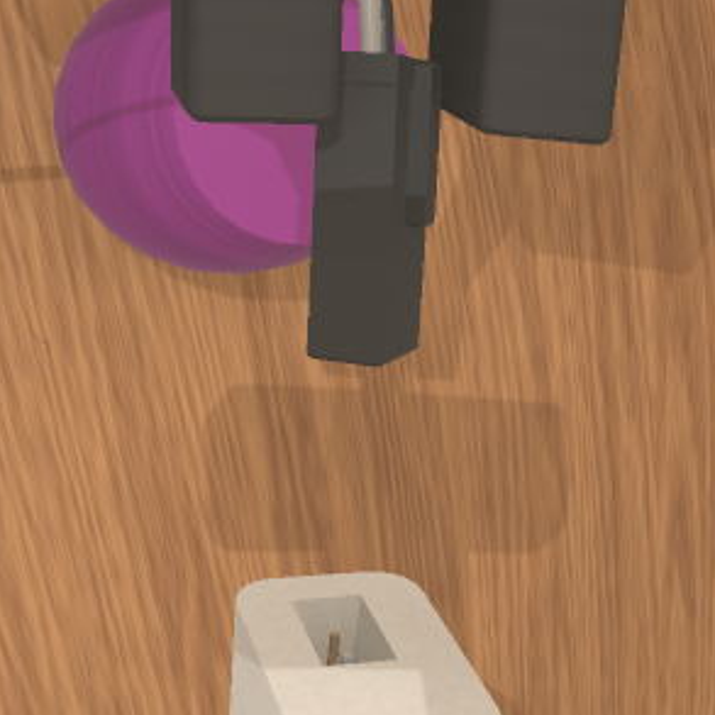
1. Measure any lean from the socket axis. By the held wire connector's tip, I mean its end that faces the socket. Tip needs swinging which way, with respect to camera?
Away from the camera.

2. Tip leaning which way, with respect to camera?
Toward the camera.

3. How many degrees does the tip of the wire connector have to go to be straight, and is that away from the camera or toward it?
10°, away from the camera

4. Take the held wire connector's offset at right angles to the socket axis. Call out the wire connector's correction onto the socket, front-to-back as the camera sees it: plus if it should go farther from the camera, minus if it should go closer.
-1 mm
